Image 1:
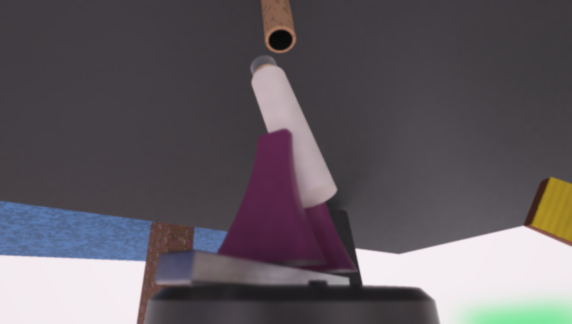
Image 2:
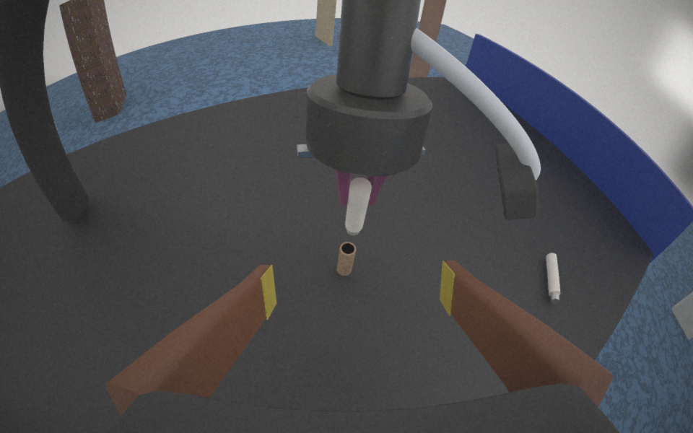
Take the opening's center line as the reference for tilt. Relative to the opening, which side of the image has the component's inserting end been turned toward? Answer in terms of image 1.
Left
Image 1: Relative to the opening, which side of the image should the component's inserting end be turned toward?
Right
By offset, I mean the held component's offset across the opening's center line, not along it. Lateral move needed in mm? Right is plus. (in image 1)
10.6 mm
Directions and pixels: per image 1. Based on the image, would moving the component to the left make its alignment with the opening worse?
Yes
